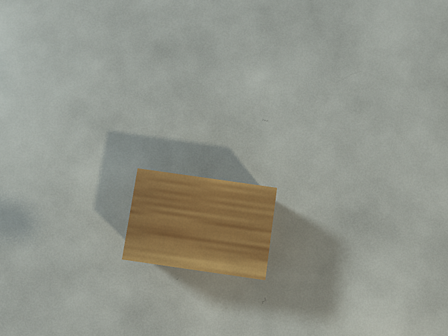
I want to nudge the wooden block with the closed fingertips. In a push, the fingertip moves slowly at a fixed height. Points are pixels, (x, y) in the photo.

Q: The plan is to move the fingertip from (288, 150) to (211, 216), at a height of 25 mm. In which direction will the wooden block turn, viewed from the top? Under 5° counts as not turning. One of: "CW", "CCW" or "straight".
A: CW
